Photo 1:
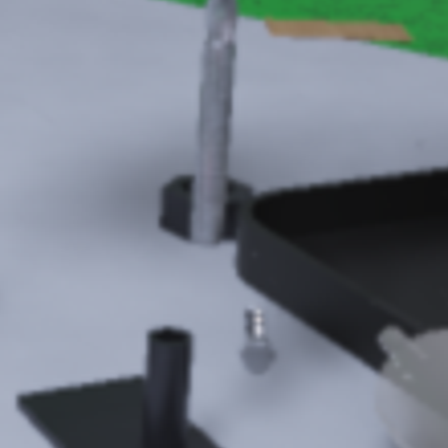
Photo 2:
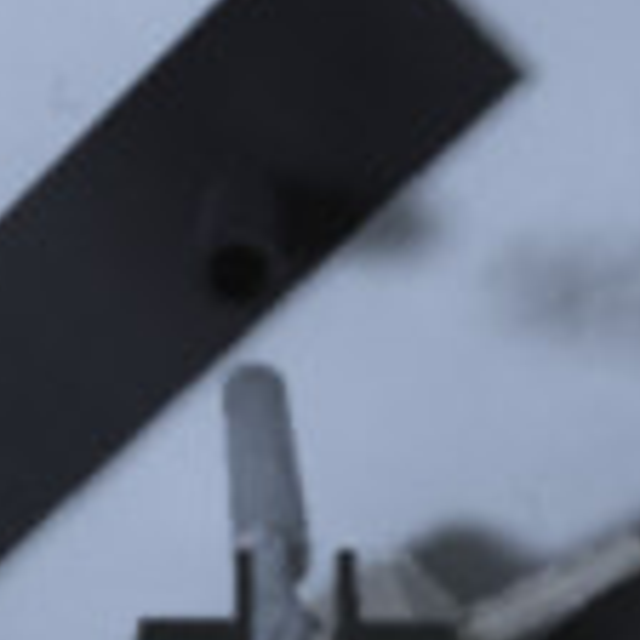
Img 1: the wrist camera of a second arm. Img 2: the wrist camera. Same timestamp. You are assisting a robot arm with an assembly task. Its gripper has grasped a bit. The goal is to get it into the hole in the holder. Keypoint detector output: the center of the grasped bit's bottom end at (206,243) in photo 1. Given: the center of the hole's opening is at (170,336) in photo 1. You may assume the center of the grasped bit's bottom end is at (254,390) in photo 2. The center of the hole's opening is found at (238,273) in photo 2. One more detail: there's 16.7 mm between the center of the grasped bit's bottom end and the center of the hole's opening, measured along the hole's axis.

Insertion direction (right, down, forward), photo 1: [-0.05, 0.88, 0.48]
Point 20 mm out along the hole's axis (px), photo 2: (234,348)
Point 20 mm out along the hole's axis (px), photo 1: (177,222)
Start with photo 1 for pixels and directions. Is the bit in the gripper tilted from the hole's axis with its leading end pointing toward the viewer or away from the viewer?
Toward
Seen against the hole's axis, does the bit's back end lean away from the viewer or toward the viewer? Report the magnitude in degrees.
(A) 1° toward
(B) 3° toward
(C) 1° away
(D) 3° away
D
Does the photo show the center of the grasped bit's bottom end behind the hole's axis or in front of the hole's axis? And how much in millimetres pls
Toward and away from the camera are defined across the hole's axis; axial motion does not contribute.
0.2 mm behind
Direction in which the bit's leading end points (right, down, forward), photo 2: [-0.02, -0.38, 0.93]
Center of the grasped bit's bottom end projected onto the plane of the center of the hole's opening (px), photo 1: (199,337)
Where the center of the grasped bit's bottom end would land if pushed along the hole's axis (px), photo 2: (256,324)
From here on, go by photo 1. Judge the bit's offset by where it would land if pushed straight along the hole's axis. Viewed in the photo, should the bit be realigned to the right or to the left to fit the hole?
Left
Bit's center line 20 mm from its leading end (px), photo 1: (214,120)
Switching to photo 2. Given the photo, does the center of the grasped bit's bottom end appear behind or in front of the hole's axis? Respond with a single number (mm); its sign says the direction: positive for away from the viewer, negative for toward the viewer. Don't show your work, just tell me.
4.6
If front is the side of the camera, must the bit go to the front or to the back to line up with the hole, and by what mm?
To the front, 4.6 mm.
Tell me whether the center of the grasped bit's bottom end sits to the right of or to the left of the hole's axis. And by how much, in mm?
1.8 mm right
